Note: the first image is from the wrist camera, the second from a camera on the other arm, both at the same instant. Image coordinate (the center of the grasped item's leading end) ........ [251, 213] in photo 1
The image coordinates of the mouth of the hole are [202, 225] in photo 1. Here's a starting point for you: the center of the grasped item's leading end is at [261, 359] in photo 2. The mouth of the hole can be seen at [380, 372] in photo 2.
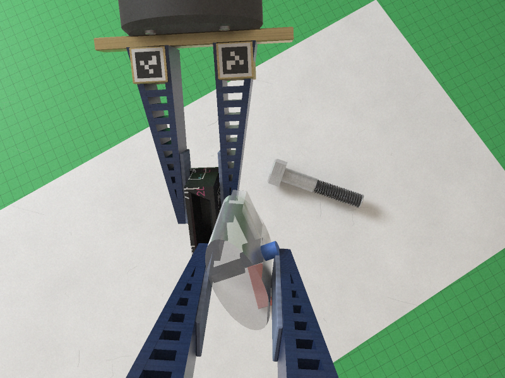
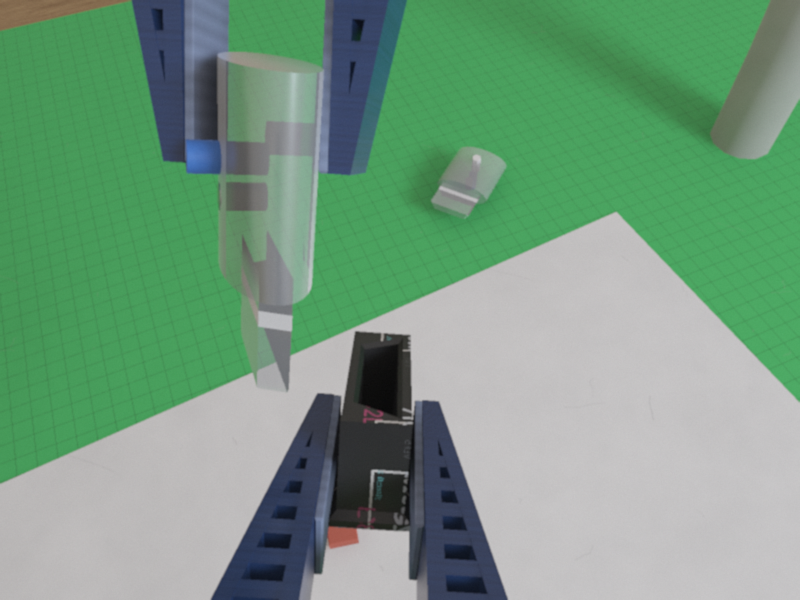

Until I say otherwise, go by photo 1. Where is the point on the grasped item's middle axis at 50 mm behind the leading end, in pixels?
[241, 270]

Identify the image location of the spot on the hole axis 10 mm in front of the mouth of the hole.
[199, 234]

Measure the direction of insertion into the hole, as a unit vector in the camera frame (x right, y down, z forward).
[0.04, -0.36, 0.93]

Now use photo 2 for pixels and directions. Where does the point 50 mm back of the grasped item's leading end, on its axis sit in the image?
[267, 121]

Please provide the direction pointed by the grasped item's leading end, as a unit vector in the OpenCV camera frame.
[-0.10, 0.92, 0.39]

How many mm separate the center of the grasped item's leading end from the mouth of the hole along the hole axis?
5.9 mm

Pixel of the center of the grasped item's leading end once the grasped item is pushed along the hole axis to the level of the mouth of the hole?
[262, 383]

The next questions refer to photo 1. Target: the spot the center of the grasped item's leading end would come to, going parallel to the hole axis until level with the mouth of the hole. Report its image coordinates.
[251, 208]

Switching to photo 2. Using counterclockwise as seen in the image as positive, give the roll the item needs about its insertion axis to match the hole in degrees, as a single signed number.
-20

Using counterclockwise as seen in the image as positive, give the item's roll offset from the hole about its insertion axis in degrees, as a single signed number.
20

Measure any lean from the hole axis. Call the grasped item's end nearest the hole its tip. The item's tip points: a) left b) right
a

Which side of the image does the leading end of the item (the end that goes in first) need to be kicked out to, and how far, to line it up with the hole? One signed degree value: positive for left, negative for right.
-2°

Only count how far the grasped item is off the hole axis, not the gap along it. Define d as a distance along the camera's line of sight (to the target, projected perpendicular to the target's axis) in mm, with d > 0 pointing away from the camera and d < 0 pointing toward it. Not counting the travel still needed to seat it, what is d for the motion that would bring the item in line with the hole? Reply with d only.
5.9

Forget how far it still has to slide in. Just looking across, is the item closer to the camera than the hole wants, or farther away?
closer

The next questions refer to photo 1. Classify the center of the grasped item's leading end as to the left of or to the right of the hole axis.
Right

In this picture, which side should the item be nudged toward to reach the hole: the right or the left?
It should be nudged toward the left.
